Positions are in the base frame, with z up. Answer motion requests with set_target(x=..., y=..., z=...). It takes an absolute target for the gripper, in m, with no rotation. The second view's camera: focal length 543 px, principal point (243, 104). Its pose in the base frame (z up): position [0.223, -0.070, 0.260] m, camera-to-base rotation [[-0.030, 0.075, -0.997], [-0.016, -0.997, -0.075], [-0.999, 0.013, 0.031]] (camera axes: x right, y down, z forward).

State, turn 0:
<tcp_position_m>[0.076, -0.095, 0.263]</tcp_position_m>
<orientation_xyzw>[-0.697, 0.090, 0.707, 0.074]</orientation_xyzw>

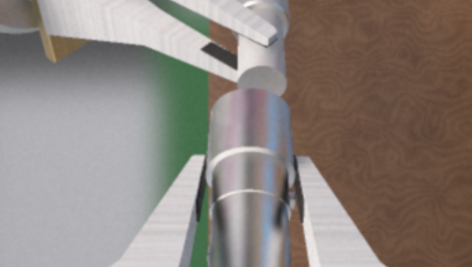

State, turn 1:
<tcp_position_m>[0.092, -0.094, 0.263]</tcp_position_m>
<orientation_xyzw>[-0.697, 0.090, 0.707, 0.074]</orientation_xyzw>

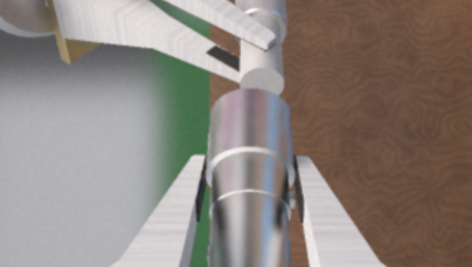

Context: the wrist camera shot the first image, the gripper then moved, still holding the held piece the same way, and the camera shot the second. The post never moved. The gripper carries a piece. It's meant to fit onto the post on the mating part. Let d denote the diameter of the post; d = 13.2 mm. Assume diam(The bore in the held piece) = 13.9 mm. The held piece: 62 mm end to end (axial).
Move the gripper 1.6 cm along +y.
set_target(x=0.092, y=-0.078, z=0.263)

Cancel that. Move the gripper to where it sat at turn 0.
set_target(x=0.076, y=-0.095, z=0.263)
